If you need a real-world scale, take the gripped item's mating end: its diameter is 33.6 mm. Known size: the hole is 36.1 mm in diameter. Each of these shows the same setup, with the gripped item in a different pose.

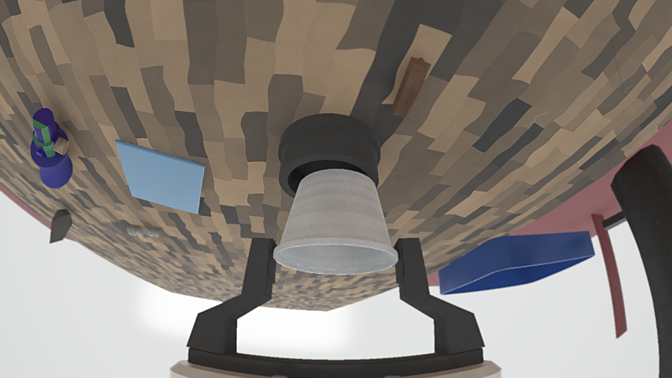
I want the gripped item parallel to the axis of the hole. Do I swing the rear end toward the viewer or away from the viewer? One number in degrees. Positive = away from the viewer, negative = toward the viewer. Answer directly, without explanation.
-1
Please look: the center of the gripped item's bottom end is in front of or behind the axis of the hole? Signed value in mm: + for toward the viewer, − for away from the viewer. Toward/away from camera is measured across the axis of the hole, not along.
-0.4

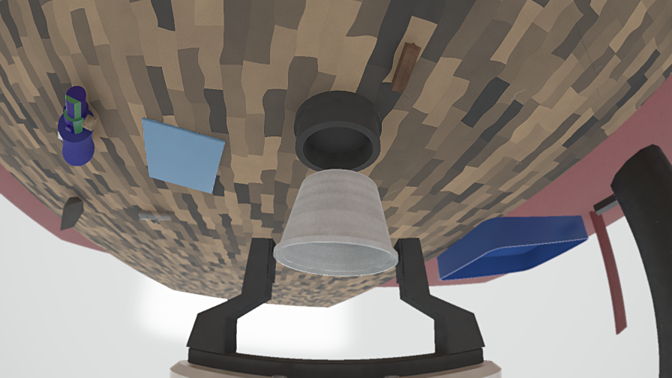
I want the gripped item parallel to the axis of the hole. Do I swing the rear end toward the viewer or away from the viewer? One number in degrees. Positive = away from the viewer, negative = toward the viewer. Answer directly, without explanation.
0
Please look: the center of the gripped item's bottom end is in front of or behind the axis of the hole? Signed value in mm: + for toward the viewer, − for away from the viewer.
+6.5

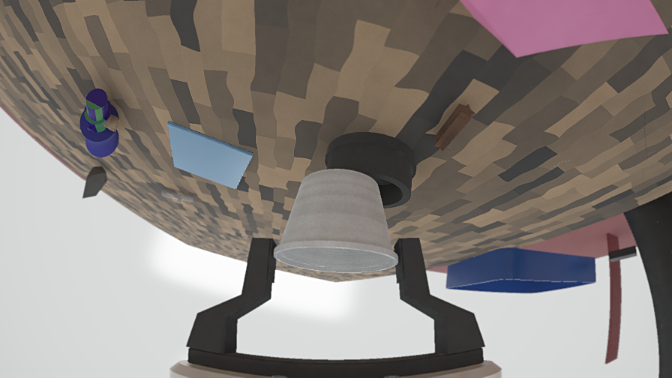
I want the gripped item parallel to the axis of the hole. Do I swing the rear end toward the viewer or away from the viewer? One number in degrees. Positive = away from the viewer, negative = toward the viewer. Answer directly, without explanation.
+3
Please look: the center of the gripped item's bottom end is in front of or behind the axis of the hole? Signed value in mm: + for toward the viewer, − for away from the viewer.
+16.8

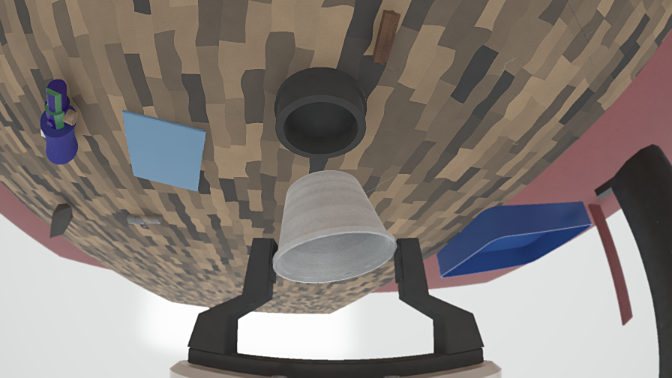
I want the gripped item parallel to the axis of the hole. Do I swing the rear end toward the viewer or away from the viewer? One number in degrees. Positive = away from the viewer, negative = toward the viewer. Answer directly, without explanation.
+5
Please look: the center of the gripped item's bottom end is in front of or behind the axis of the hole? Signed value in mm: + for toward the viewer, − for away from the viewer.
-9.7

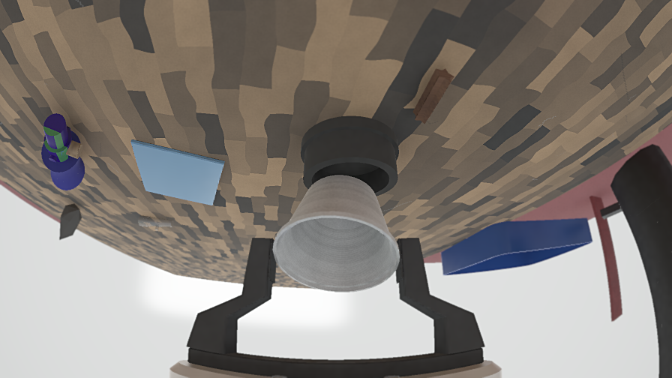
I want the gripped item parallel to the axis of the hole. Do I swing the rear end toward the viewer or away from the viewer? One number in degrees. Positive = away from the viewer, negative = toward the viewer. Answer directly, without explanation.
+26
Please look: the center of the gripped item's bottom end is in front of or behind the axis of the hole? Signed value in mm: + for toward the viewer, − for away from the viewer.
-3.5
